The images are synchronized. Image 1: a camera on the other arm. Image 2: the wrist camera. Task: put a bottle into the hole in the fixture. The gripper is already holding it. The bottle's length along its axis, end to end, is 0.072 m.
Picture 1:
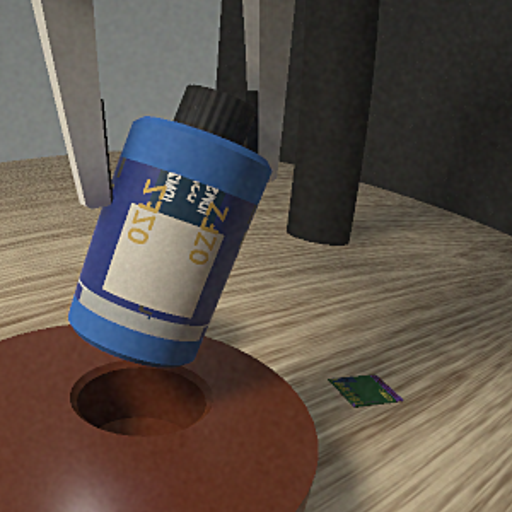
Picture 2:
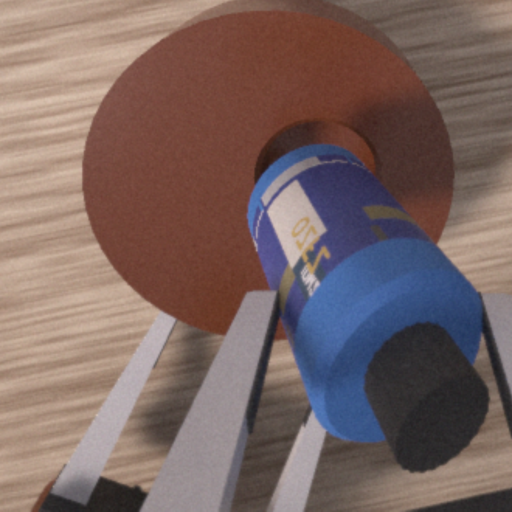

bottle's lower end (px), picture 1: (130, 339)
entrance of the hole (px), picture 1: (141, 393)
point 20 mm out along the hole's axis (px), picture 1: (142, 333)
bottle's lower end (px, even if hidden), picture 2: (309, 199)
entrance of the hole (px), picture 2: (318, 177)
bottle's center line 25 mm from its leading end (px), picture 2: (340, 250)
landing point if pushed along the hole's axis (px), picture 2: (310, 170)
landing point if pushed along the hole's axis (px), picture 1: (130, 391)
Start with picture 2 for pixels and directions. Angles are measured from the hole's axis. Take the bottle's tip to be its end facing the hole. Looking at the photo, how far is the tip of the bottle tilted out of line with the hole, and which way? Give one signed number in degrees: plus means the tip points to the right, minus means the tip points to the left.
-19°
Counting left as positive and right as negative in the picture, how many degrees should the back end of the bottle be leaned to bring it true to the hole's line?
19°
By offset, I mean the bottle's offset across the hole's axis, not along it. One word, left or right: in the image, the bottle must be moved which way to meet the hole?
right
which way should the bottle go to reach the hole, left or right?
right
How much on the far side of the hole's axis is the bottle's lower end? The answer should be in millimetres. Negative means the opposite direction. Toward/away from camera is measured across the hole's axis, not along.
-2
